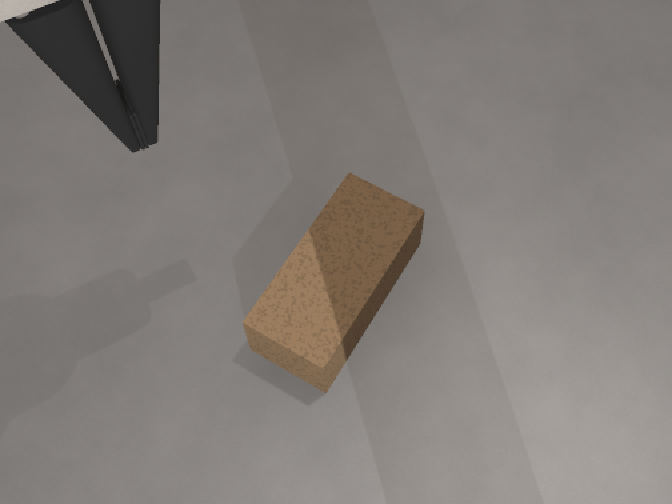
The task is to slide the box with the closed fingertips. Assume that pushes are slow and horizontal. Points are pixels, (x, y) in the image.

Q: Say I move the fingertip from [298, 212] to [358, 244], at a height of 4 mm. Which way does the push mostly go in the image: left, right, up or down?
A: right

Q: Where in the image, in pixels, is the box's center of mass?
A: [337, 280]

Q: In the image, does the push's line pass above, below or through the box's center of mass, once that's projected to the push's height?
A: Above it

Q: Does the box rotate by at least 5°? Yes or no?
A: Yes
